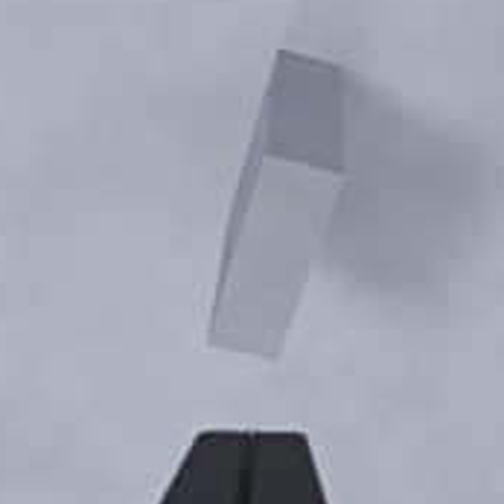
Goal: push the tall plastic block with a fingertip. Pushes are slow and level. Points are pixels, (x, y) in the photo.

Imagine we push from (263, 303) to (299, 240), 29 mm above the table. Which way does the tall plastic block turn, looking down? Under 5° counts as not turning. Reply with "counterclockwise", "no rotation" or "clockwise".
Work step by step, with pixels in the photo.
In the photo, it goes mostly up.
The center of mass is at (277, 197). Projected to the push's height, it's at (279, 180).
The push's line passes right of the center of mass.
Pushing up, right of the center of mass, turns it counterclockwise.
Answer: counterclockwise
